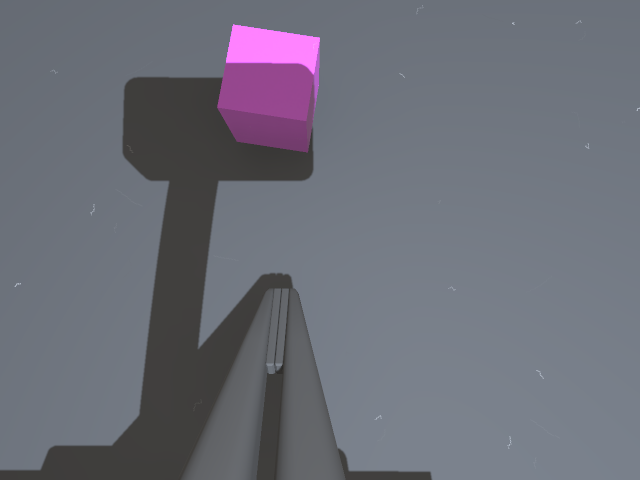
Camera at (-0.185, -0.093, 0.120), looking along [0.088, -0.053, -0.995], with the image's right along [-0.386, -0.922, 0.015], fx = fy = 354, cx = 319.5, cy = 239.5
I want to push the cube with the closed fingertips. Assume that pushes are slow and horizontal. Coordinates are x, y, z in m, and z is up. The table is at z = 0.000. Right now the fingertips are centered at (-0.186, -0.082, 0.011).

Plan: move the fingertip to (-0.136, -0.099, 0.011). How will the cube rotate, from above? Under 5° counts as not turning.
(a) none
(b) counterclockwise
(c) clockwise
a

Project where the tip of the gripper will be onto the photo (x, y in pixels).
(273, 126)
